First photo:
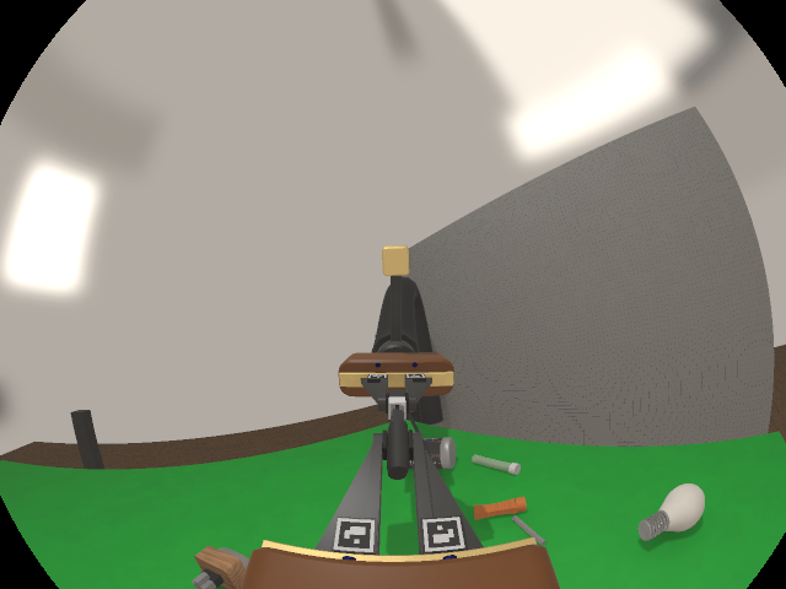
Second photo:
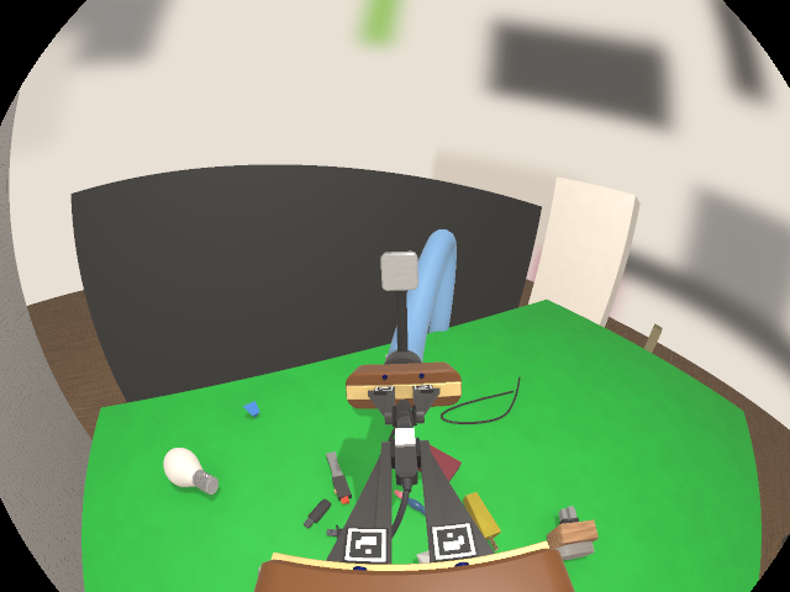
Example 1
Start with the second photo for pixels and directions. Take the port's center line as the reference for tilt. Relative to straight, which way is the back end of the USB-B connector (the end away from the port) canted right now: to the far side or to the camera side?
Far side

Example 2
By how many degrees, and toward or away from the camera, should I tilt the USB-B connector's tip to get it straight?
21 degrees, away from the camera.
